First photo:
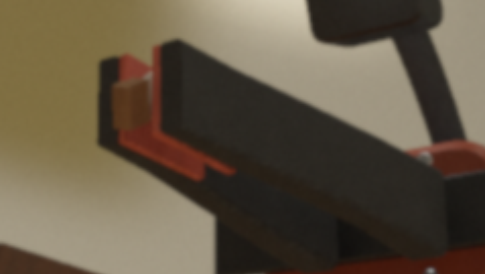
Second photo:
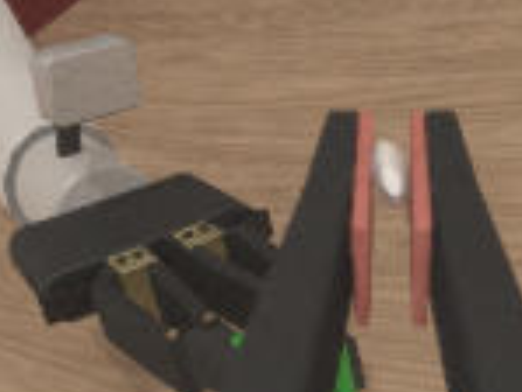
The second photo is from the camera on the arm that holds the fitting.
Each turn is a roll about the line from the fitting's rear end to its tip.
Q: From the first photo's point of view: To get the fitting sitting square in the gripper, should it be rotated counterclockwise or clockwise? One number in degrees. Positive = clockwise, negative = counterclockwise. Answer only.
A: -17.7

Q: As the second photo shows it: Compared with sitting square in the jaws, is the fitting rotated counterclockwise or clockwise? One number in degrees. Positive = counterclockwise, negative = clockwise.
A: +17.7
